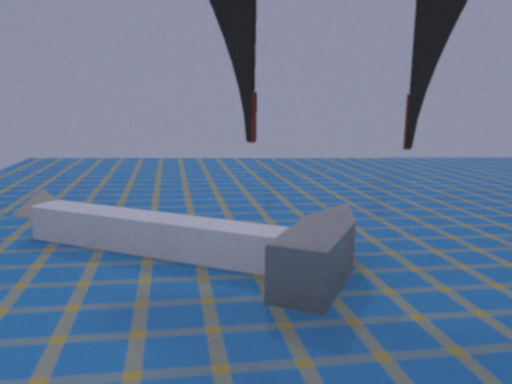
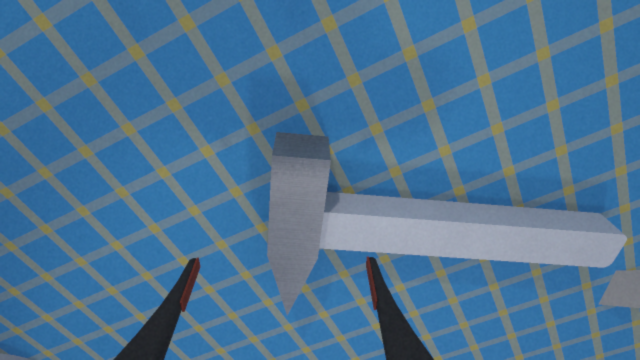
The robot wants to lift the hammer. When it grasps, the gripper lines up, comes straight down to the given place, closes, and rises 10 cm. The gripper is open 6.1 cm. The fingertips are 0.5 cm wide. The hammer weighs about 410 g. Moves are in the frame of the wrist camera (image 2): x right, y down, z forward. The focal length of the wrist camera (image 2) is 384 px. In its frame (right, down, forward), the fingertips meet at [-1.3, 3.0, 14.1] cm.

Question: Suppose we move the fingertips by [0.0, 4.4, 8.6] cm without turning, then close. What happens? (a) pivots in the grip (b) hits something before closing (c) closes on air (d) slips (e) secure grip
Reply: c

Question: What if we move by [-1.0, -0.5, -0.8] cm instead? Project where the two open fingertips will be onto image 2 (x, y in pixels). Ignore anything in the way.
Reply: [165, 252] and [341, 251]

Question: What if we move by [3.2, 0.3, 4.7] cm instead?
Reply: [296, 246] and [419, 246]

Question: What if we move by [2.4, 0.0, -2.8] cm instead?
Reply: [252, 282] and [459, 281]

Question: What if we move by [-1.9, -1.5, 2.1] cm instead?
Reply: [169, 216] and [314, 215]
